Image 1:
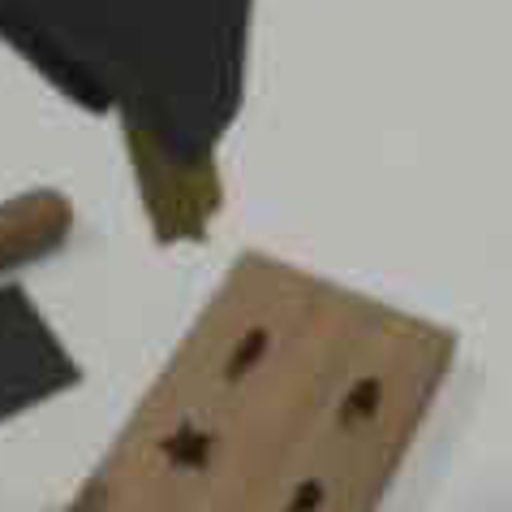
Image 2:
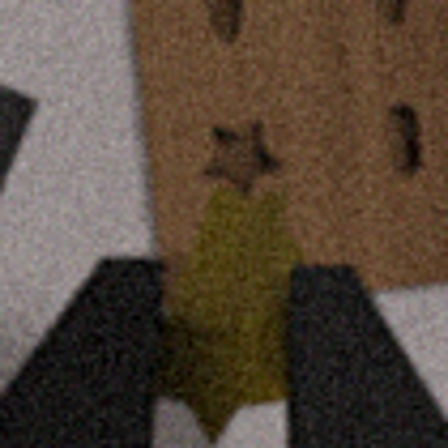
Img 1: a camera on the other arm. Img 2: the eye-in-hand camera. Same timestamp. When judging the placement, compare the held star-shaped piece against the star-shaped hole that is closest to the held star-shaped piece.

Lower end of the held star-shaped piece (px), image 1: (184, 219)
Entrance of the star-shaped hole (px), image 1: (187, 448)
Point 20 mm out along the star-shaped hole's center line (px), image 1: (186, 386)
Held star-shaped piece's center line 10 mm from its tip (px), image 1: (173, 174)
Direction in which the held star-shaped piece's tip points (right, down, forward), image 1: [0.16, 0.58, 0.80]
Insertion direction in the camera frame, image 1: [0.02, 0.63, 0.78]
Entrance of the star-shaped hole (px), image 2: (240, 157)
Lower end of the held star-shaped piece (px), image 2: (250, 233)
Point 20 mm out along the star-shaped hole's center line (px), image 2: (240, 174)
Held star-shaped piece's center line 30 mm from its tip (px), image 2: (224, 333)
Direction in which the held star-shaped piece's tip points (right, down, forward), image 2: [0.07, -0.18, 0.98]
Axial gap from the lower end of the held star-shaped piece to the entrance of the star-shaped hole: 63.6 mm
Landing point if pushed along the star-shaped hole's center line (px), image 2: (246, 163)
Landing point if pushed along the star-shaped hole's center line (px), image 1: (189, 454)
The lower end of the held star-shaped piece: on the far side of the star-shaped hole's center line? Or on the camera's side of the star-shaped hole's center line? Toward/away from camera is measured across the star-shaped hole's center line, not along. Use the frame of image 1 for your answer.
Camera's side
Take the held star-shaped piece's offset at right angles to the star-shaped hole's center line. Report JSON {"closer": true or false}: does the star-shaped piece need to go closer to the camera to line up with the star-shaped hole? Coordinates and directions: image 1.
{"closer": false}
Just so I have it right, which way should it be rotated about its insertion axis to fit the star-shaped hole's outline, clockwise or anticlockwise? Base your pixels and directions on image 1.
Anticlockwise
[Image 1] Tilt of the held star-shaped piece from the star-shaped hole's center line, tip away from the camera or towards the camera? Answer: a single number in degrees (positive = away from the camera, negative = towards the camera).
3.0
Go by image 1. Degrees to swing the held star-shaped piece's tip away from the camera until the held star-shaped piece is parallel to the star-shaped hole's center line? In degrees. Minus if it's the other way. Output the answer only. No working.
-3.0
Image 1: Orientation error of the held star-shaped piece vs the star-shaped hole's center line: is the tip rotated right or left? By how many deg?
Right, 7.8°
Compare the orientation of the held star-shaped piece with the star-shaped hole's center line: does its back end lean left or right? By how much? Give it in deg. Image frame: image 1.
Left, 7.8°
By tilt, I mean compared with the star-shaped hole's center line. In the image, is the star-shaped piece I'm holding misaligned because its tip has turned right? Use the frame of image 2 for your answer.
Yes
